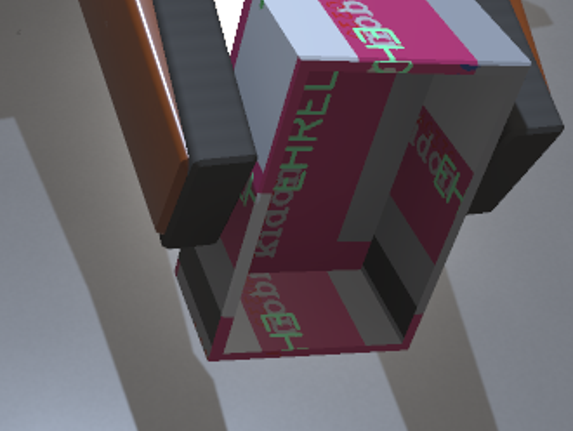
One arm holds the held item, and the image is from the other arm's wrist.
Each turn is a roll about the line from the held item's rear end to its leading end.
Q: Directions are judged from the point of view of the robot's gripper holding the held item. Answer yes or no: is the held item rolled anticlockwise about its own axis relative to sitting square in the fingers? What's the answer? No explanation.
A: Yes
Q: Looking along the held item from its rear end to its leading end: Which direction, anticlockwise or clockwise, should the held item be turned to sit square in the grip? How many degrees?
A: 6.4° clockwise
